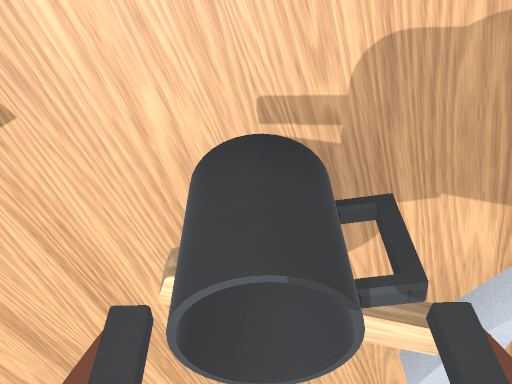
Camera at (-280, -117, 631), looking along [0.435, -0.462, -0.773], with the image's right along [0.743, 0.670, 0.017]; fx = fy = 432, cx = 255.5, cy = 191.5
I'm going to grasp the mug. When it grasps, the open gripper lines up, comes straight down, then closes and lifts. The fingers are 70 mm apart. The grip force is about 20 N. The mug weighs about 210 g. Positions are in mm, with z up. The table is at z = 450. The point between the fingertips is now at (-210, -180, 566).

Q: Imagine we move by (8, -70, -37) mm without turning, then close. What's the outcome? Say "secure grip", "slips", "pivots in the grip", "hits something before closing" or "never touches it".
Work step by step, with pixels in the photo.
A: Open fingertips: (86, 319) and (260, 318)
Their height above the table: 79 mm
Way in: clear.
The fingers overlap it by 10 mm from their tips.
Width at the pads: 2 mm
Once gripped, the pads press on it head-on.
Weight: about 210 g
Center of mass: (274, 242), 42 mm horizontally from the middle of where it's gripped
The pads can hold that.
Answer: secure grip
